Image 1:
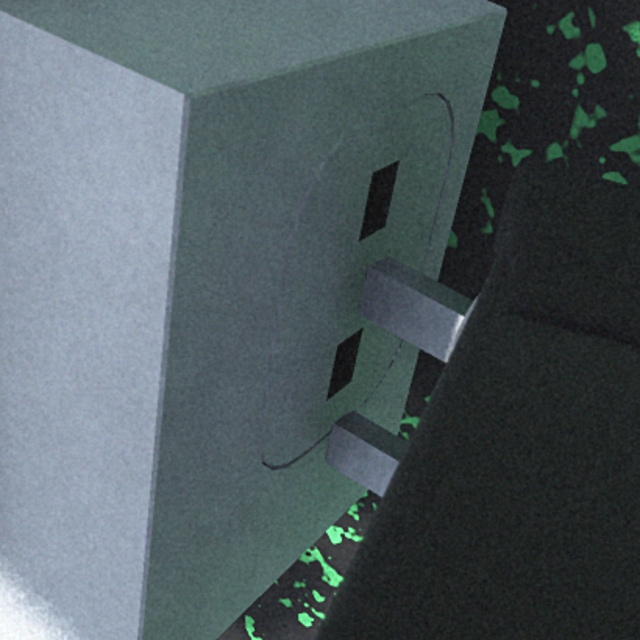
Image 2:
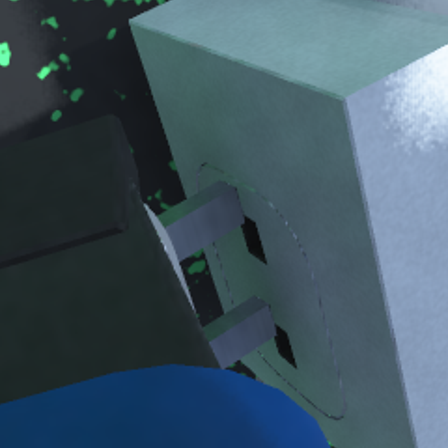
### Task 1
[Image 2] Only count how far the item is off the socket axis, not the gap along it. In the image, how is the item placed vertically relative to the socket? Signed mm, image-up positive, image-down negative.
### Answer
+6.0 mm
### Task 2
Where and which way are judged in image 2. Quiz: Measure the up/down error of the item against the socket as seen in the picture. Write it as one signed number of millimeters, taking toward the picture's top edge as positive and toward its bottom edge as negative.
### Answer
+6.0 mm
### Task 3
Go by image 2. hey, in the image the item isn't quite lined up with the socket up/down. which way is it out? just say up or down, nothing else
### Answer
up
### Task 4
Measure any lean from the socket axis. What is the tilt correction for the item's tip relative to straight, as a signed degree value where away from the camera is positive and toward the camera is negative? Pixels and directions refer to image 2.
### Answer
-4°
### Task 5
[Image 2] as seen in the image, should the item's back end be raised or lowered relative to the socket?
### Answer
it should be raised.
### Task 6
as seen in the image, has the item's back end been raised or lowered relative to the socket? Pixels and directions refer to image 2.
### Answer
it's been lowered.
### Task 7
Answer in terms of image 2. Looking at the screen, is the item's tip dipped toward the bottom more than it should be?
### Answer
No
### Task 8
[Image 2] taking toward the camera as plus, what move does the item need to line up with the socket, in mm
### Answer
-6.8 mm
